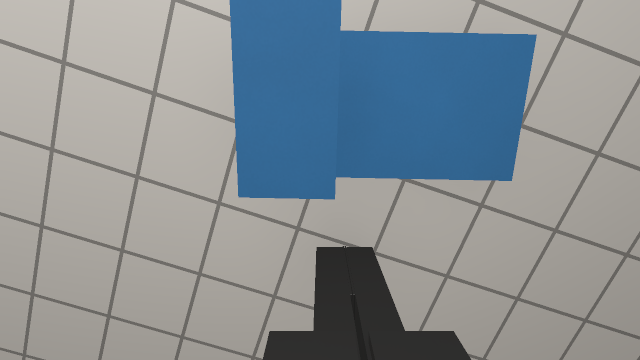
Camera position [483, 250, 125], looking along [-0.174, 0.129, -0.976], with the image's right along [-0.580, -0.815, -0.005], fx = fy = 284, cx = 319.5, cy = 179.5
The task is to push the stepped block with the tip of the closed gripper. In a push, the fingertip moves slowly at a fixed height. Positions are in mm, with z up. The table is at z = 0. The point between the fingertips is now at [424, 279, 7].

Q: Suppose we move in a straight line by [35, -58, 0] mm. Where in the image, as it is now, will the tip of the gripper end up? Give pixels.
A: [413, 123]

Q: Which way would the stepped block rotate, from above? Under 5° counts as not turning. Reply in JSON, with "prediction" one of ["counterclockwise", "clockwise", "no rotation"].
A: {"prediction": "counterclockwise"}

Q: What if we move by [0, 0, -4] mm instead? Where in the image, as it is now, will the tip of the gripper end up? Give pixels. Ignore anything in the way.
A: [343, 259]

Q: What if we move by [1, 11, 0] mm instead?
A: [321, 275]
